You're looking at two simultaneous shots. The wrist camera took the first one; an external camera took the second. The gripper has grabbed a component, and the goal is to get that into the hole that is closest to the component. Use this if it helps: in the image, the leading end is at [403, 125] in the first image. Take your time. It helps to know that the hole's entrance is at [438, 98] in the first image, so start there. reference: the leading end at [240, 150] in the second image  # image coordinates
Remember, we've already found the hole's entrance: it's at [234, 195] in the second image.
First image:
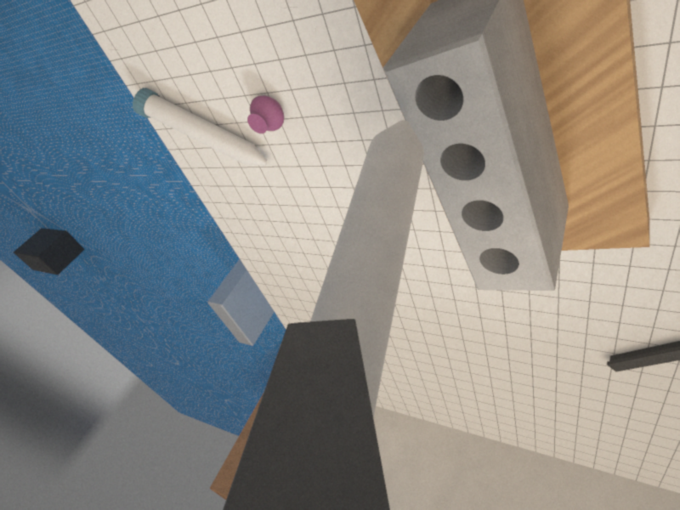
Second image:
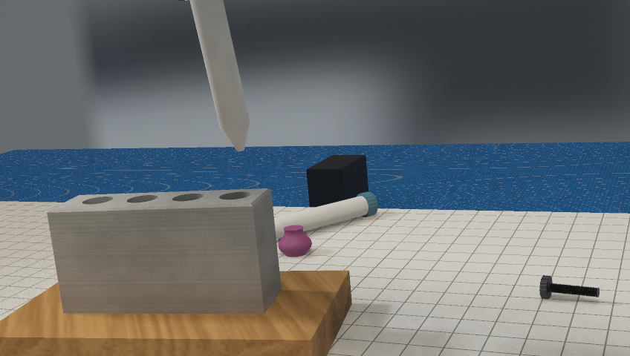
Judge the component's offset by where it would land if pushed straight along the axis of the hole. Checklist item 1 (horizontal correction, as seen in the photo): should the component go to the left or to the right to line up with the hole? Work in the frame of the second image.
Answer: Left
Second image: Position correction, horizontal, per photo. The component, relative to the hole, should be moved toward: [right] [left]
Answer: Left
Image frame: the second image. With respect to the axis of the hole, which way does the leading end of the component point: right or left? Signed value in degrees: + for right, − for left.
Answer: 6
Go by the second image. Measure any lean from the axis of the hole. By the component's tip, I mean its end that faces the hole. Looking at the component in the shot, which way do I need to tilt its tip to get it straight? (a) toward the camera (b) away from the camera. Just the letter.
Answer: a
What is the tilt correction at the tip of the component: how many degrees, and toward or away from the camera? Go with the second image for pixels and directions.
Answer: 8° toward the camera
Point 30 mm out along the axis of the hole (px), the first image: [413, 144]
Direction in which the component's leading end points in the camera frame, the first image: [0.24, -0.73, 0.64]
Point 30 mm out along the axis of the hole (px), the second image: [229, 144]
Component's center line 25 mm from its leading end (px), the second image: [231, 108]
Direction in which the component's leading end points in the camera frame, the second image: [0.18, 0.92, 0.36]
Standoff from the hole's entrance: 26 mm
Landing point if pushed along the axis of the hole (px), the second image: [245, 194]
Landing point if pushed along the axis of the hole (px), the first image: [426, 87]
